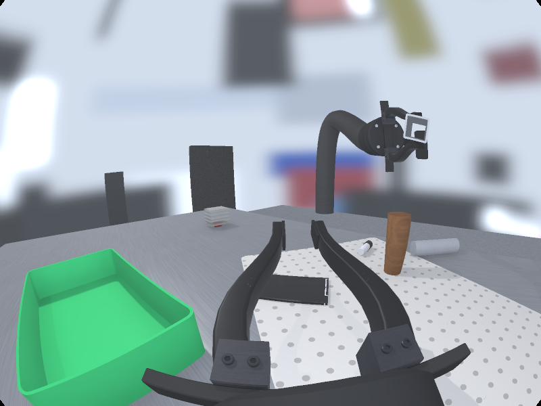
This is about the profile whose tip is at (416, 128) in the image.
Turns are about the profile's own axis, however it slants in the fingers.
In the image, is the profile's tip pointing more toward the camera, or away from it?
Toward

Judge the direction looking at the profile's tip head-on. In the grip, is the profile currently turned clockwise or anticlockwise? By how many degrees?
13° clockwise

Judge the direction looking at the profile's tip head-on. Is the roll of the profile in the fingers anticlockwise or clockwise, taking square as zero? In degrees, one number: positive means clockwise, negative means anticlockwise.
13

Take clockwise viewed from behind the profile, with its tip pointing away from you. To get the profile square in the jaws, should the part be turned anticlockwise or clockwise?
Clockwise
